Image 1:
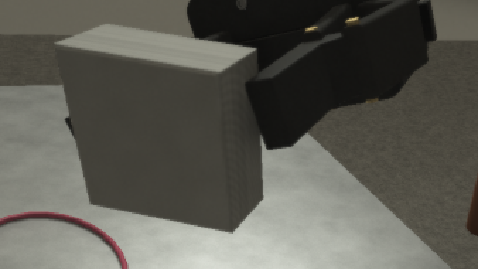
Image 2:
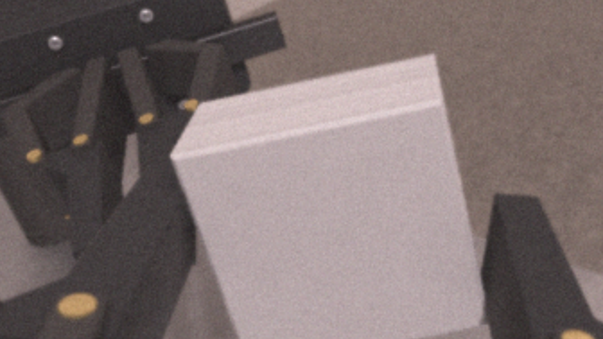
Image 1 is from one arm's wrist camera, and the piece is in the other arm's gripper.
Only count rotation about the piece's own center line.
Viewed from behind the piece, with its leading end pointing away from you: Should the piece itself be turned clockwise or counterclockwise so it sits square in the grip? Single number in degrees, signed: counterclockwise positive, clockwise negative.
-19
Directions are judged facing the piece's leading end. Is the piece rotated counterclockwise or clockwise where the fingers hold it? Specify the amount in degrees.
Clockwise, 19 degrees
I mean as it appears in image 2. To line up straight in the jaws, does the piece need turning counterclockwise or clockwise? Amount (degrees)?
Clockwise, 19 degrees
